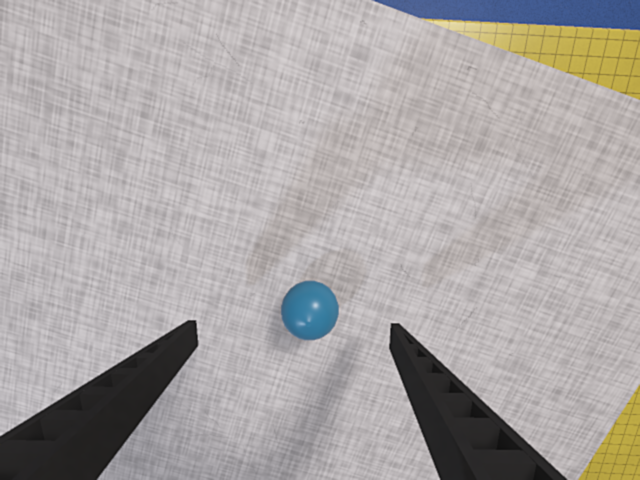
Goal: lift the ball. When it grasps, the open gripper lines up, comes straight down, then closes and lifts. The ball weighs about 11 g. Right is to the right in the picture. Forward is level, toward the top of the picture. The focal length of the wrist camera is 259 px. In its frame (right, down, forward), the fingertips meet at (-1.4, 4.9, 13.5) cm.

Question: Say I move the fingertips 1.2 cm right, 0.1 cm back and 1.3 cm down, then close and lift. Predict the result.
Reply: It's held firmly, and lifts cleanly.

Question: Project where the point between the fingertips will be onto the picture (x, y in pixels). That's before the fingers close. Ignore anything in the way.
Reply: (316, 324)

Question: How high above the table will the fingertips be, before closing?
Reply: 1.9 cm

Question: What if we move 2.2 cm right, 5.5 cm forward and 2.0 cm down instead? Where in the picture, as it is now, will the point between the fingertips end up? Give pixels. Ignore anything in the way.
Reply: (335, 224)

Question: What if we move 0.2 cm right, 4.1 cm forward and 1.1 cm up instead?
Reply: (292, 263)
